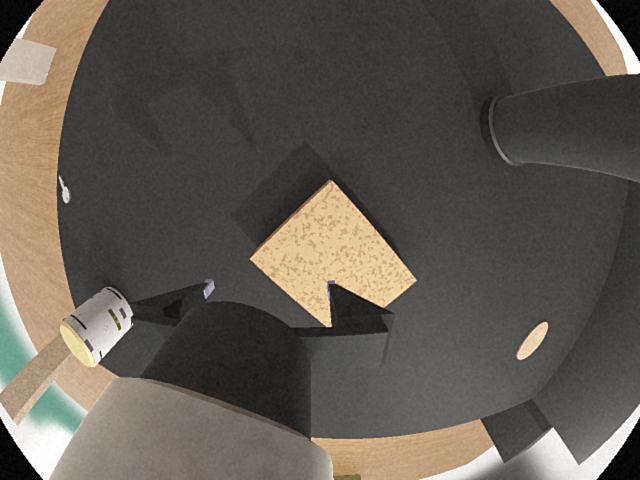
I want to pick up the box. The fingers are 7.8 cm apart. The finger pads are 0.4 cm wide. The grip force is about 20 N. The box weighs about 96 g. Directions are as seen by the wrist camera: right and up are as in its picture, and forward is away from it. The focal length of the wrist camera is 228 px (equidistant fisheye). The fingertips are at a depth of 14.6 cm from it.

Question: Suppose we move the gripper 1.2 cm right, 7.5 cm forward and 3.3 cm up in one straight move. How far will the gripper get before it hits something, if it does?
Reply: About 5.6 cm

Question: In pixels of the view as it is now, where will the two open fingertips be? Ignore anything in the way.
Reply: [257, 237] and [336, 236]

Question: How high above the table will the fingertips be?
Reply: 0.4 cm
